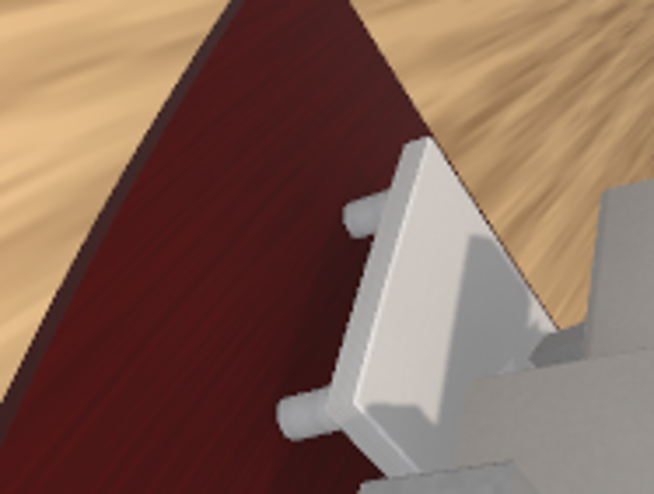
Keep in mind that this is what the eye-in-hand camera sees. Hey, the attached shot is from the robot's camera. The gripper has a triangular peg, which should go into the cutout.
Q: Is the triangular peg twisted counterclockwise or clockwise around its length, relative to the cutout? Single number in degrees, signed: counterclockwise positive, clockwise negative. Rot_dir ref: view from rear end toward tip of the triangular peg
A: +3.1
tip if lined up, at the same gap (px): (547, 378)
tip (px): (543, 362)
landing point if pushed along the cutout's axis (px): (505, 371)
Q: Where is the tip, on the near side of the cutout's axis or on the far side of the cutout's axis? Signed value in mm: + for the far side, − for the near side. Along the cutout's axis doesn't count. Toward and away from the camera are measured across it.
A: +0.1
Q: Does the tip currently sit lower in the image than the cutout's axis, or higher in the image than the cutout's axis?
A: higher
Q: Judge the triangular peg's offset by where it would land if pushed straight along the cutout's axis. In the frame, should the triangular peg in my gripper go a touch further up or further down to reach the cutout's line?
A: down
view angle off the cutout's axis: 65.0°
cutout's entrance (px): (509, 387)
